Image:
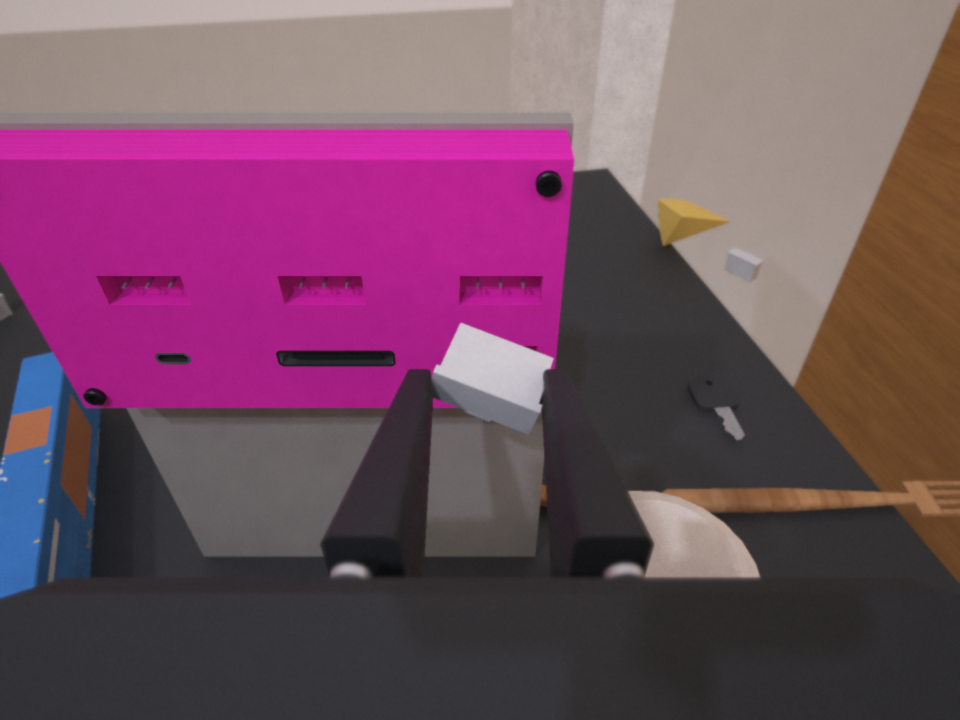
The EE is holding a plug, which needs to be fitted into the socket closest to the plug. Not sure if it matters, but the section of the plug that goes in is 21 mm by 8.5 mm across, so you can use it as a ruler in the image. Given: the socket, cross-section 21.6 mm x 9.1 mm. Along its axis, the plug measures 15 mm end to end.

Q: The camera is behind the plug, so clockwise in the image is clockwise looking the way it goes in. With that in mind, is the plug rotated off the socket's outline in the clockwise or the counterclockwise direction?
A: It's rotated off in the clockwise direction.

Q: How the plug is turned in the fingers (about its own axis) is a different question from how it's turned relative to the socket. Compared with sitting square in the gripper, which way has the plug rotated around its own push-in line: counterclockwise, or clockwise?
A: It has rotated clockwise, by 12 degrees.

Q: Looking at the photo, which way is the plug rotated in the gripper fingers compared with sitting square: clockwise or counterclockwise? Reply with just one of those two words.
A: clockwise

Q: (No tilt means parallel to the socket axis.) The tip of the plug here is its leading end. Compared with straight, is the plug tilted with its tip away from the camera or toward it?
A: It's tilted with its tip toward the camera.

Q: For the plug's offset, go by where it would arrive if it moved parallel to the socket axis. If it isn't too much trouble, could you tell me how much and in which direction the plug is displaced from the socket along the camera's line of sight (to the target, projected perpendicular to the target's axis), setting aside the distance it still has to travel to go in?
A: 6.5 mm toward the camera

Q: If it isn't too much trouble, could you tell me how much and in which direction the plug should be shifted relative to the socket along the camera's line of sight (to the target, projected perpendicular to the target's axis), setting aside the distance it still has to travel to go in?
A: 6.5 mm away from the camera

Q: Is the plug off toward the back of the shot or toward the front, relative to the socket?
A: Toward the front

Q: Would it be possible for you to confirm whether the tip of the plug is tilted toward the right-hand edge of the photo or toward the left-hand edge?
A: It is tilted toward the right-hand edge.
